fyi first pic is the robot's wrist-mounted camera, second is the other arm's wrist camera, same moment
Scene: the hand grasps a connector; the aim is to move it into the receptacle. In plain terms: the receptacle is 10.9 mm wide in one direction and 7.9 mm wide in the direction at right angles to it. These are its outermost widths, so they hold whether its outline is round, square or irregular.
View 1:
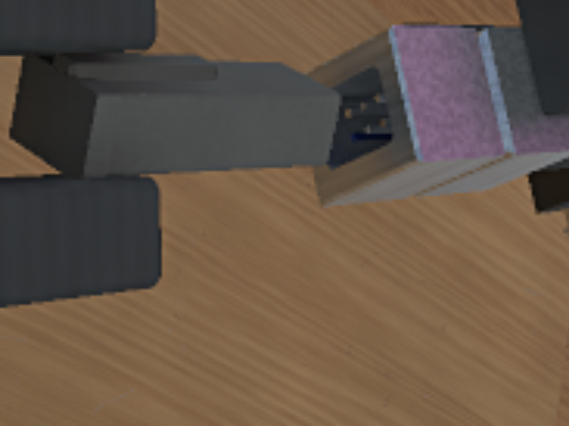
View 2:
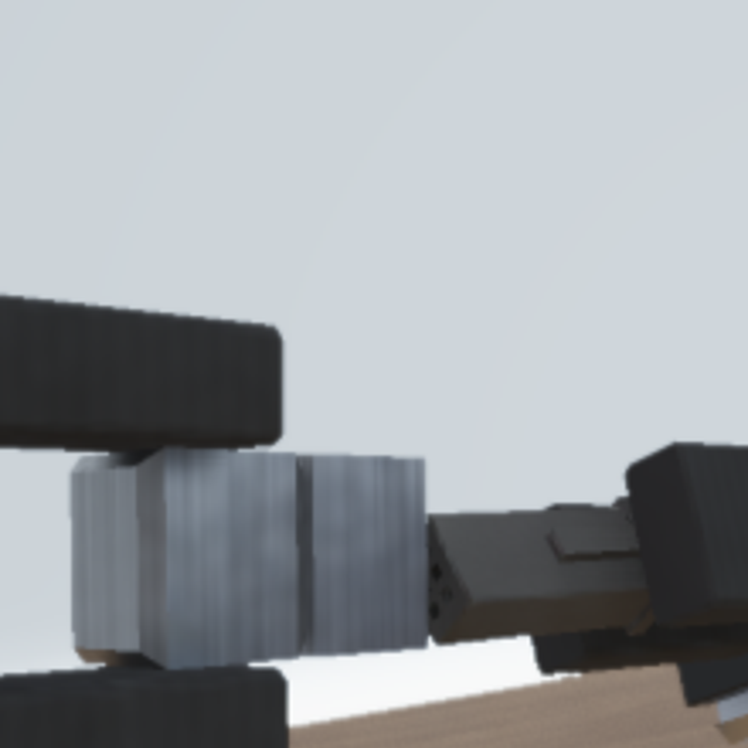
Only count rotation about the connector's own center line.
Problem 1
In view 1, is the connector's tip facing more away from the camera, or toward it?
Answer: away
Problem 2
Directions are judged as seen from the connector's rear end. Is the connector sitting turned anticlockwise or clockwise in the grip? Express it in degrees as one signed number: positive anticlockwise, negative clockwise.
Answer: -20
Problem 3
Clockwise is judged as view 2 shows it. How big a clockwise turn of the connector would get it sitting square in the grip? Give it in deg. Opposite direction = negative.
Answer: 20
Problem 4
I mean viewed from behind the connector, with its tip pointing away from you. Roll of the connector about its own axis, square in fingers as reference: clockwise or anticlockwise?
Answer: clockwise
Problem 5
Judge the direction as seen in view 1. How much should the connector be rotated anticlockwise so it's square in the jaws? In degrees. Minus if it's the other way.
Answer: 20
